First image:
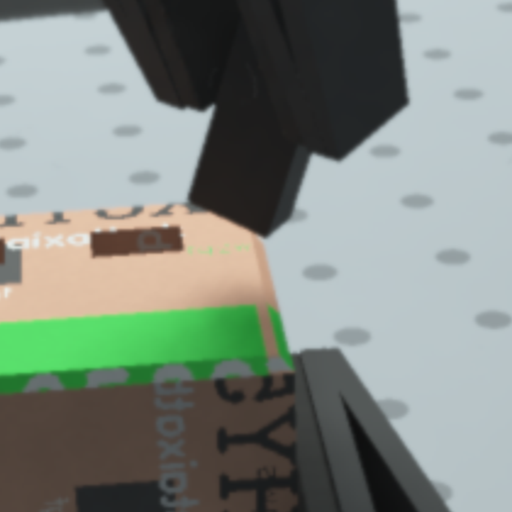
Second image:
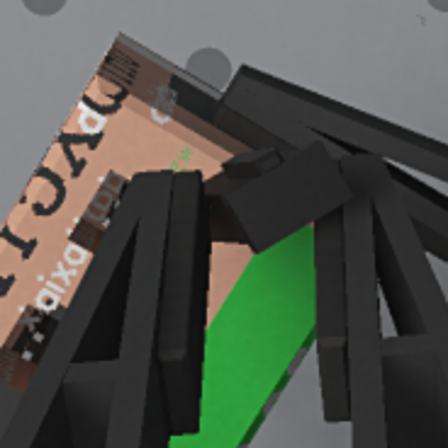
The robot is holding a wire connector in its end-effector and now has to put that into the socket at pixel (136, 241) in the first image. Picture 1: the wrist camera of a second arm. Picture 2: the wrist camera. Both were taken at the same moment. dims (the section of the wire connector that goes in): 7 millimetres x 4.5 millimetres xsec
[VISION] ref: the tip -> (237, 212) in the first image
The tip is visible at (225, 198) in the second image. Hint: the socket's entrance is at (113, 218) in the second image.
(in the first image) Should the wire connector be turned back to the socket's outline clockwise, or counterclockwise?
counterclockwise
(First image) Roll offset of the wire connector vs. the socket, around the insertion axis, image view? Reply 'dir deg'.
cw 30
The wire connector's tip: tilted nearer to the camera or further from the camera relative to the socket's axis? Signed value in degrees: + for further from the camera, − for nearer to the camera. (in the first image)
+4
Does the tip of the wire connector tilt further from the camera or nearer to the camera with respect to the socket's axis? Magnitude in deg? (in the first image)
Further, 4°
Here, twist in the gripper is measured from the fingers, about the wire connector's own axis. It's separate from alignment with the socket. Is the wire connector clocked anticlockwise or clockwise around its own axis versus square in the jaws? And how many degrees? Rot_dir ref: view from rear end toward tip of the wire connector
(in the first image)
Anticlockwise, 25°
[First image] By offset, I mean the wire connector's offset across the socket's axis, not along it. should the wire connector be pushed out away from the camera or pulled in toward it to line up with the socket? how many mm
pushed out away from the camera, 7 mm
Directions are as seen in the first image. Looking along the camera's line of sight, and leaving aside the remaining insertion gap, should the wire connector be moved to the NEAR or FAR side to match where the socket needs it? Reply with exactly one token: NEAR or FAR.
FAR
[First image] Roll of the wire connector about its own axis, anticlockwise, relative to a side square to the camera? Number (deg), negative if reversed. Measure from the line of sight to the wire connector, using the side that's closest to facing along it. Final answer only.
-17
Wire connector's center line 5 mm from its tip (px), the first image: (255, 155)
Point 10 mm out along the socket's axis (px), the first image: (129, 125)
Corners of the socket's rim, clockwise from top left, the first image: (89, 231), (180, 225), (184, 251), (91, 258)
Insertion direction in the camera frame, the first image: [0.06, 0.88, 0.46]
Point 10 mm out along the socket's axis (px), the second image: (104, 244)
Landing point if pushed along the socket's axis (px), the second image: (226, 185)
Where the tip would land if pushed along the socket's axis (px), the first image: (239, 273)
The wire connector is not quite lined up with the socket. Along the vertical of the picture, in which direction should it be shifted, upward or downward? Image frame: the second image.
Downward
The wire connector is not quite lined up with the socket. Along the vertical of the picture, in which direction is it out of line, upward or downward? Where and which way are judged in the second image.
Upward
